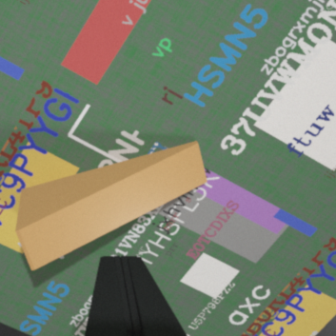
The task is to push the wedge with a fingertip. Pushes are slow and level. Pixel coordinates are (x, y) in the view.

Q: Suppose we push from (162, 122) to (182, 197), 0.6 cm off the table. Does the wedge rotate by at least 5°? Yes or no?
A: Yes

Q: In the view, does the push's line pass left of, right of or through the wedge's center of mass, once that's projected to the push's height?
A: Right of it

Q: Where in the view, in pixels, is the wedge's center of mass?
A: (89, 204)
